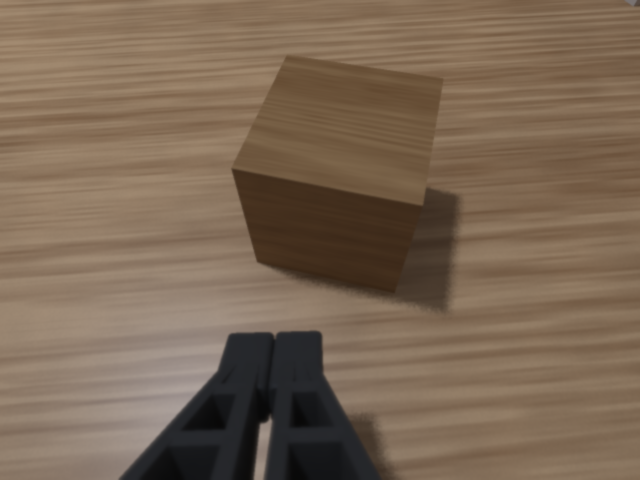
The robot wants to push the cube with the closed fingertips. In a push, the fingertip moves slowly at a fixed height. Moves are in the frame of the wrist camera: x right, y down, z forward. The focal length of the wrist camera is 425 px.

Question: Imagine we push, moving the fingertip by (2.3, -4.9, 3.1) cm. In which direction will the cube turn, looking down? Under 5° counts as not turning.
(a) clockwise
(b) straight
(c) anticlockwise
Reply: c

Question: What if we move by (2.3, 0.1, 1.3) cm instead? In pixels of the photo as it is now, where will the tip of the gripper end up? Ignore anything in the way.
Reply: (372, 339)

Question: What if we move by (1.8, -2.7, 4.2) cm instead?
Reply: (345, 232)
